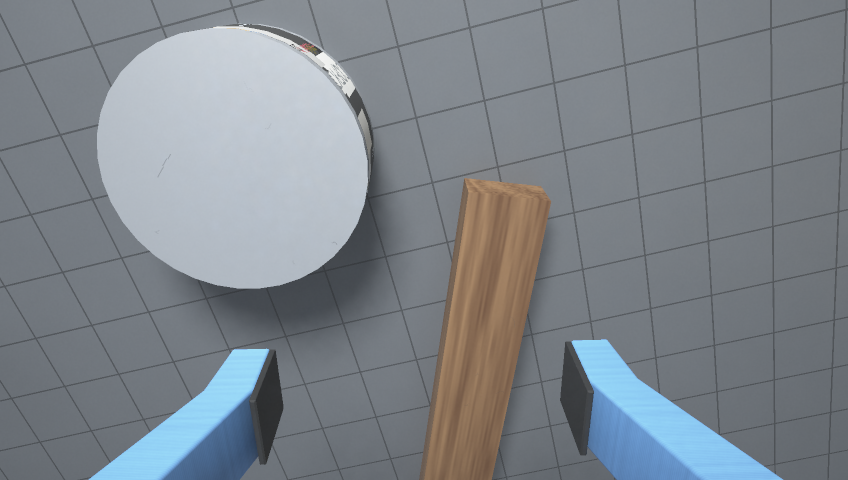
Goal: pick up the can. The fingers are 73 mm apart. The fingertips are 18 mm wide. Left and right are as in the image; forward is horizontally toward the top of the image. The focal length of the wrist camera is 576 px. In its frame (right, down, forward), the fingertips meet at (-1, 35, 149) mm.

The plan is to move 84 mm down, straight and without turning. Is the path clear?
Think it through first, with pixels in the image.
Path of the gripper's tip: (421, 374) to (418, 245)
Height above the table: 90 mm to 6 mm
After 56 mm, a finger hits the can at (307, 257).
Answer: No

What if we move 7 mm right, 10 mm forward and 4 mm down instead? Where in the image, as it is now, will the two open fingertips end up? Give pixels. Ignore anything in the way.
(306, 336) and (587, 329)

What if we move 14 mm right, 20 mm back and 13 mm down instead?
(345, 407) and (594, 400)

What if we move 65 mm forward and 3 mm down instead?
(254, 125) and (585, 117)

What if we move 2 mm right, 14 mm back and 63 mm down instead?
(324, 306) and (522, 301)

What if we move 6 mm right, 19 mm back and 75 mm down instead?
(341, 302) and (527, 297)
